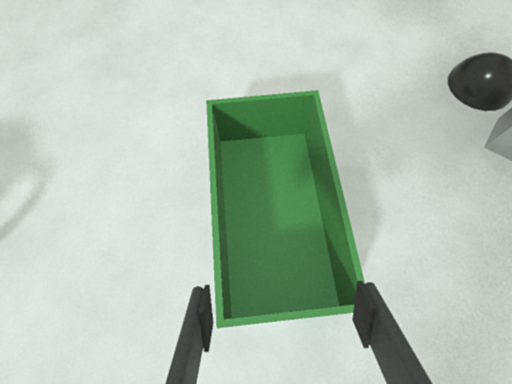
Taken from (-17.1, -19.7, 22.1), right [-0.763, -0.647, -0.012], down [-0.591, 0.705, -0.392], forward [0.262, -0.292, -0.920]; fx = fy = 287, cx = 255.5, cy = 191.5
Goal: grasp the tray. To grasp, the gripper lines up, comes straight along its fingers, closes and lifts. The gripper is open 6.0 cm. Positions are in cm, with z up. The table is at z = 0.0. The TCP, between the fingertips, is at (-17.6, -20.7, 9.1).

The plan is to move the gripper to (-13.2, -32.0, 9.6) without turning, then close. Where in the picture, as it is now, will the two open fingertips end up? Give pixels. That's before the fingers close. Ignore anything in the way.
(293, 84) and (400, 81)

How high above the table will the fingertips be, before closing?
9.6 cm

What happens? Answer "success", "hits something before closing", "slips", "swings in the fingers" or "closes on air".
closes on air

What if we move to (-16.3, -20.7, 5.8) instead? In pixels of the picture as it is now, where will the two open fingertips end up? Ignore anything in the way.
(204, 289) and (315, 287)

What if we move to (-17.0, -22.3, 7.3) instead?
(230, 271) and (350, 268)

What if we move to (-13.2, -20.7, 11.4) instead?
(120, 223) and (275, 219)

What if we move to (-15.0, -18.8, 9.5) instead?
(133, 299) and (278, 296)
